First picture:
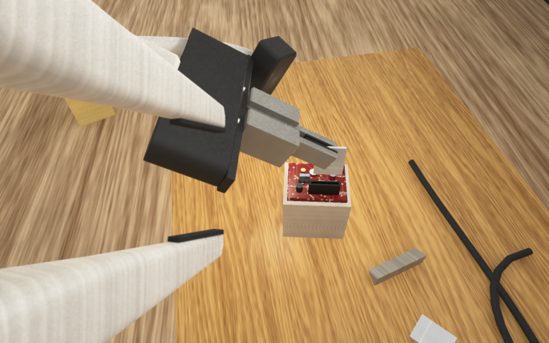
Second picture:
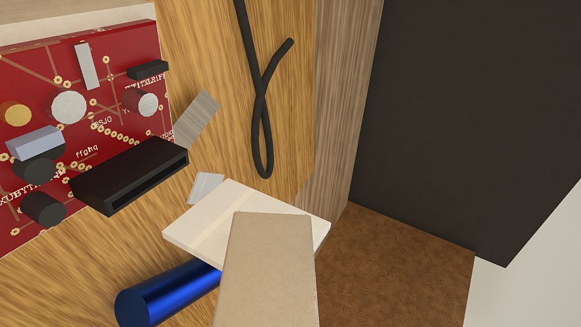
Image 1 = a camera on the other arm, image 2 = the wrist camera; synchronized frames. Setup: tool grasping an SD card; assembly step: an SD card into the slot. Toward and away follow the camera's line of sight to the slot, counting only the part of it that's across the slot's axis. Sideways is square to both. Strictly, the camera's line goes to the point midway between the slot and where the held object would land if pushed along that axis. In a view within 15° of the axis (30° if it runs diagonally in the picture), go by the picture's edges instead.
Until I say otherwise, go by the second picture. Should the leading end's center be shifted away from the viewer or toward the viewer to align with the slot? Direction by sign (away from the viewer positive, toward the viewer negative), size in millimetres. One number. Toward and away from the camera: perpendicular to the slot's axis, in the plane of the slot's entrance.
-1.9
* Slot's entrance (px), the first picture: [324, 182]
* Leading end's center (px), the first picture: [327, 173]
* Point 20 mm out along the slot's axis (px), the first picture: [327, 168]
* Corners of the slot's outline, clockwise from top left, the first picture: [310, 181], [338, 182], [338, 184], [310, 183]
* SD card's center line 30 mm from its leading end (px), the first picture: [331, 148]
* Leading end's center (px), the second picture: [198, 204]
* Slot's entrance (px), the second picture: [152, 180]
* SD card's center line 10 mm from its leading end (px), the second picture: [229, 220]
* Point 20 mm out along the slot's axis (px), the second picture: [211, 209]
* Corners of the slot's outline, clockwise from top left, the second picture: [111, 202], [185, 155], [186, 162], [113, 210]
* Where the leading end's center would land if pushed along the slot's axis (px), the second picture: [156, 183]
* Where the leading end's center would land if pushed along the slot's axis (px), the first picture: [325, 184]
